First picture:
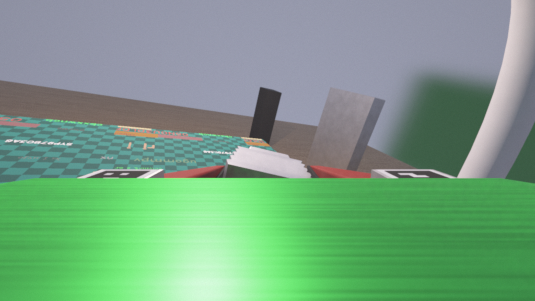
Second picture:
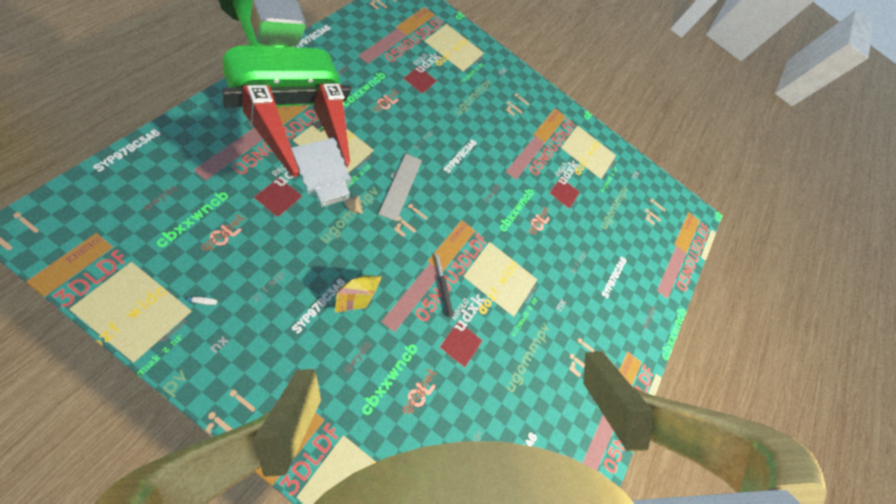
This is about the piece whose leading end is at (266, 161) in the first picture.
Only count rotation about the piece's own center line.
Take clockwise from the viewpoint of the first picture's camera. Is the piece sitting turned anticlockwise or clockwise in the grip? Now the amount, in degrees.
14° clockwise
